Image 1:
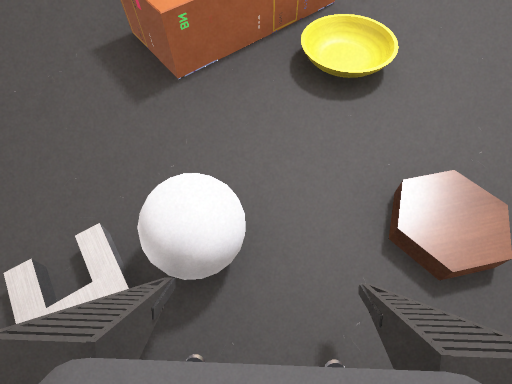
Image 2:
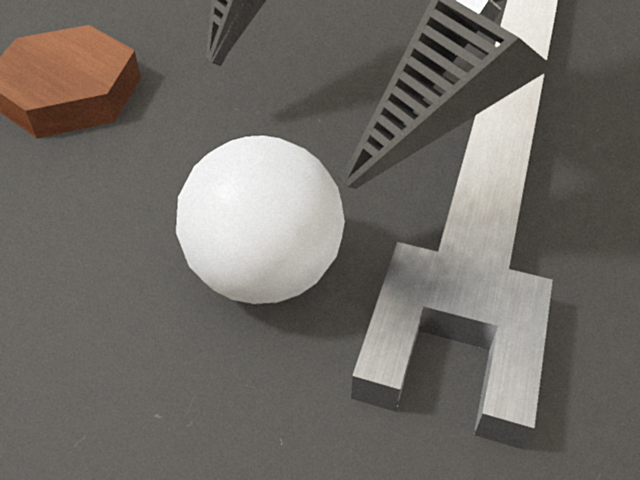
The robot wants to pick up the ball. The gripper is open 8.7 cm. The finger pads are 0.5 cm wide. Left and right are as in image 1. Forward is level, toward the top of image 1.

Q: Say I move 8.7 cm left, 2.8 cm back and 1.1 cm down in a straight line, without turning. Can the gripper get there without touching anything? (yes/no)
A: yes
